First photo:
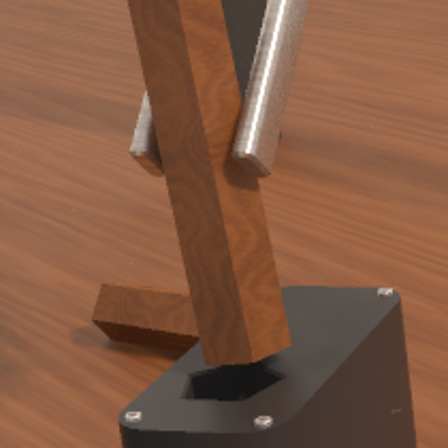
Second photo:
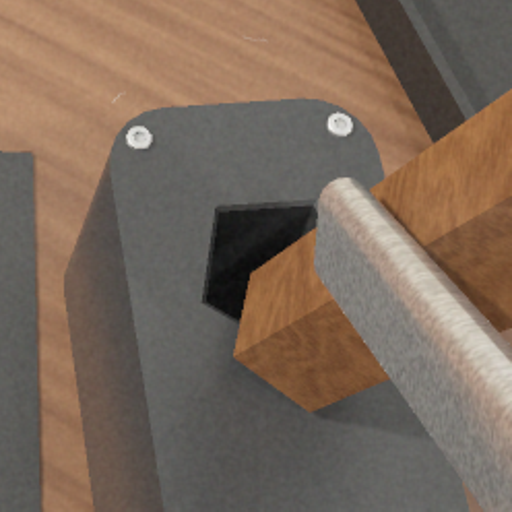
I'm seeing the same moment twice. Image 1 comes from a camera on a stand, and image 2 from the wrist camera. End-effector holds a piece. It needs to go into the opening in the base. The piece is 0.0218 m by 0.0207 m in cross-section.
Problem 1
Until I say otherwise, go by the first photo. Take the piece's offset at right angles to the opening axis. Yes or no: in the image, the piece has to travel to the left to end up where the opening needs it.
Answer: Yes

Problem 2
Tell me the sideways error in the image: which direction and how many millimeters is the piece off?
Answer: Right, 5.0 mm

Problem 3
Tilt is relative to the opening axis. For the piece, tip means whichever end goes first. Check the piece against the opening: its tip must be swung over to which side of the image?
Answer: Left

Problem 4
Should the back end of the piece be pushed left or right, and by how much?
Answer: Right, 4°

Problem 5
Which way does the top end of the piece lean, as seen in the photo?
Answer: Left

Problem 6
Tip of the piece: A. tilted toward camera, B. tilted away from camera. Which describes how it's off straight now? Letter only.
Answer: A

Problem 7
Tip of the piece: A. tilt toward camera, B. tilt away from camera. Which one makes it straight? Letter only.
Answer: B

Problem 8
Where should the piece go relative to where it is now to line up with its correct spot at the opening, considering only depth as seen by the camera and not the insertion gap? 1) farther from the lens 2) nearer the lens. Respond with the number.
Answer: 2

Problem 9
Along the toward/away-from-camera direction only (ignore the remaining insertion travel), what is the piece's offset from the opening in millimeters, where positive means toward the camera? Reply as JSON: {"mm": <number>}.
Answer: {"mm": -10.0}

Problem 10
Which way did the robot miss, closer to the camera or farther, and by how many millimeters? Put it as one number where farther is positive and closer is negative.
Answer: +10.0 mm
